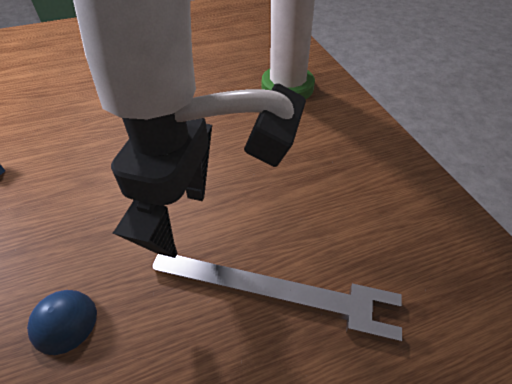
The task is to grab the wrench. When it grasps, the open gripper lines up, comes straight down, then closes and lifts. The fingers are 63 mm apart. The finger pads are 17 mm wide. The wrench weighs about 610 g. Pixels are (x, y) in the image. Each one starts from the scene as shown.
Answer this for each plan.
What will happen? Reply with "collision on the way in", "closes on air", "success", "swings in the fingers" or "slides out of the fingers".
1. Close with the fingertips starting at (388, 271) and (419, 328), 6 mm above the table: slides out of the fingers
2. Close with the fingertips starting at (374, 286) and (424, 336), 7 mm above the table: collision on the way in
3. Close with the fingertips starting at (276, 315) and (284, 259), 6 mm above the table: success
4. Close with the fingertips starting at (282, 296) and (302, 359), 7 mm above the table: collision on the way in
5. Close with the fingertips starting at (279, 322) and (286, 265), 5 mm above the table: success
